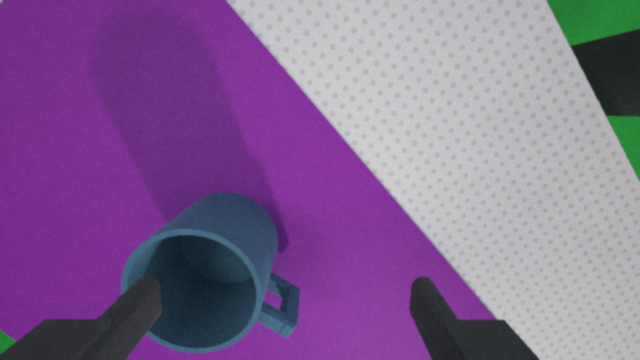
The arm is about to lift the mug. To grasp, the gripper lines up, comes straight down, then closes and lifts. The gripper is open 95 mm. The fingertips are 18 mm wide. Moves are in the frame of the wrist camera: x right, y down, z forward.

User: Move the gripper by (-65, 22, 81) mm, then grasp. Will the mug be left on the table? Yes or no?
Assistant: No

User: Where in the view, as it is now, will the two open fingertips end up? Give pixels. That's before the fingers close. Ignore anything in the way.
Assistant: (126, 281) and (273, 281)

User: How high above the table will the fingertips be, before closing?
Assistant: 58 mm
